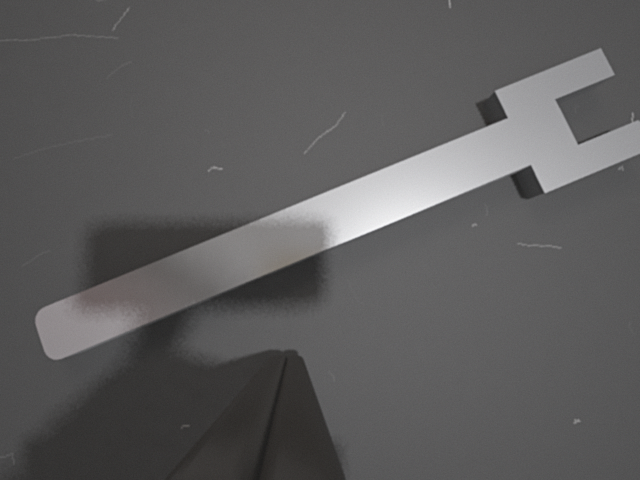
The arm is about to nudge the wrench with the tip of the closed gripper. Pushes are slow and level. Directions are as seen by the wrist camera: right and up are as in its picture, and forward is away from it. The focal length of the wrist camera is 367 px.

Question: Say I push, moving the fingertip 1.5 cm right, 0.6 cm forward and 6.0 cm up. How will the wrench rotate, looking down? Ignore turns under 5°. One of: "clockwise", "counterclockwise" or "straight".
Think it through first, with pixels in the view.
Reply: The push goes from [287, 361] to [336, 166].
In the view, it goes mostly up.
The center of mass is at [367, 205].
The push's line passes left of the center of mass.
Pushing up, left of the center of mass, turns it clockwise.
Answer: clockwise

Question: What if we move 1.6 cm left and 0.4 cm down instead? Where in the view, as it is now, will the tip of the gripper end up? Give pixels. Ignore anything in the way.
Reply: [234, 374]

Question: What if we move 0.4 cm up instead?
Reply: [287, 349]

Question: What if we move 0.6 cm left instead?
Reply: [267, 362]
